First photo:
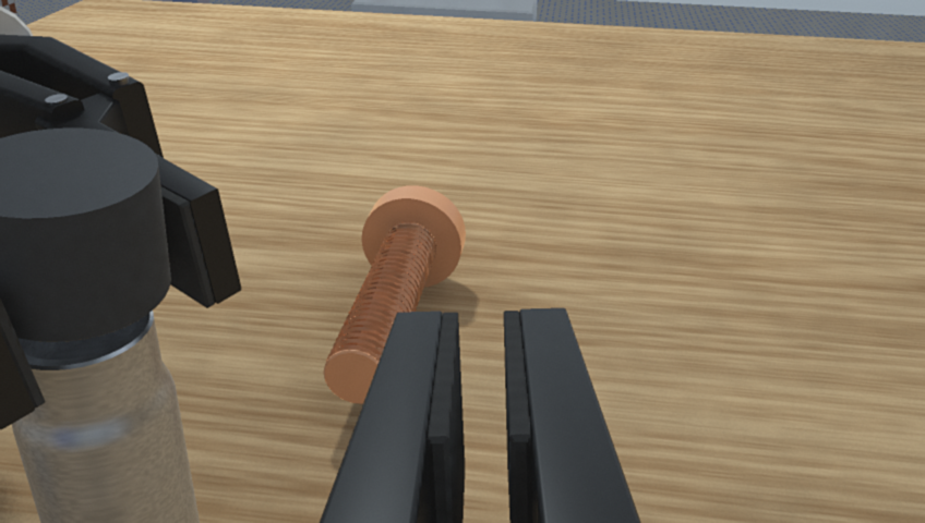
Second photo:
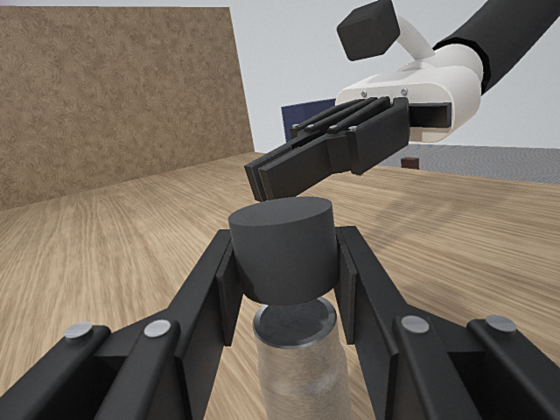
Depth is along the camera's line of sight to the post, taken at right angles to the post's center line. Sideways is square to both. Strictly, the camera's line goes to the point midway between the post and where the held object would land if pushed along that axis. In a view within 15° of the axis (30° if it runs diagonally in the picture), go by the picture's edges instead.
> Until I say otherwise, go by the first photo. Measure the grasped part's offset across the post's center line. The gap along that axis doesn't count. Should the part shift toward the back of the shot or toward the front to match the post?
Toward the back
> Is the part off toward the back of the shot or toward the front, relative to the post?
Toward the front
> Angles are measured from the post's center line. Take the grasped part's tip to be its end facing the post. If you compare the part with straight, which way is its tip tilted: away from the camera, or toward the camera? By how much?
Away from the camera, 5 degrees
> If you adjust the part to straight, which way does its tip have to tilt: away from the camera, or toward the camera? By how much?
Toward the camera, 5 degrees
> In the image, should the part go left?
Yes
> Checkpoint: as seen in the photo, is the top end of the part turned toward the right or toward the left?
right
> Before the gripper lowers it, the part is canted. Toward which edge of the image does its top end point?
Right
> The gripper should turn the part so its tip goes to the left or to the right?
So the tip goes to the right.
